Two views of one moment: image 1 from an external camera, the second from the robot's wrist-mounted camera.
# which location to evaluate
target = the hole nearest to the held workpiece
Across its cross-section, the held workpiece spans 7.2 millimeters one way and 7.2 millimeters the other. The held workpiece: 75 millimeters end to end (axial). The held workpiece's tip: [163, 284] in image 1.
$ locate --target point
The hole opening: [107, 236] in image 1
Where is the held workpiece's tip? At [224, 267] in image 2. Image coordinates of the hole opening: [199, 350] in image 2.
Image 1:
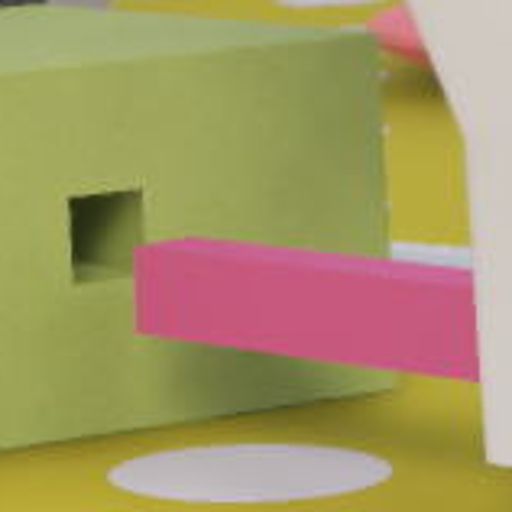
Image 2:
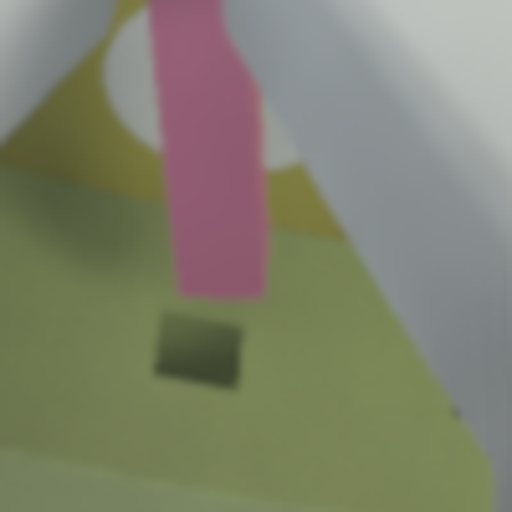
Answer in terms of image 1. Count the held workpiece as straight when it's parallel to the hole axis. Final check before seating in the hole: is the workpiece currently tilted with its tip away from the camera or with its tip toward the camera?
It is tilted with its tip 16° toward the camera.

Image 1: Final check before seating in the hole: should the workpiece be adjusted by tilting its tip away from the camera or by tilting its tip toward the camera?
It should be adjusted by tilting its tip 16° away from the camera.
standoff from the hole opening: 0.84 cm
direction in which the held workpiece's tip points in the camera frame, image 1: [-0.67, 0.01, 0.74]
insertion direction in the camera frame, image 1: [-0.44, 0.02, 0.90]

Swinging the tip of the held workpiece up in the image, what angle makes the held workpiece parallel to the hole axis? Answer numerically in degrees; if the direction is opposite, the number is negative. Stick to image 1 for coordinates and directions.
3

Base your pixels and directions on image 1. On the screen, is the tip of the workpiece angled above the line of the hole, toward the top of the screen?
No
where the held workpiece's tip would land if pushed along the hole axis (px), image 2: [203, 323]
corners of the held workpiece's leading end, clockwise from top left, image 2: [186, 236], [269, 239], [263, 300], [178, 296]

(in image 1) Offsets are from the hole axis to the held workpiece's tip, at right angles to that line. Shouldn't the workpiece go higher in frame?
Yes

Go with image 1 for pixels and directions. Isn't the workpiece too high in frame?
No
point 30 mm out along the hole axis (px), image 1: [316, 274]
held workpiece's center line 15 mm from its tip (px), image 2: [214, 146]
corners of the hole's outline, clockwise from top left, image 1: [68, 197], [142, 188], [146, 275], [72, 285]
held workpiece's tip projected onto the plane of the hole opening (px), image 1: [108, 273]
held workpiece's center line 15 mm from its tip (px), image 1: [307, 303]
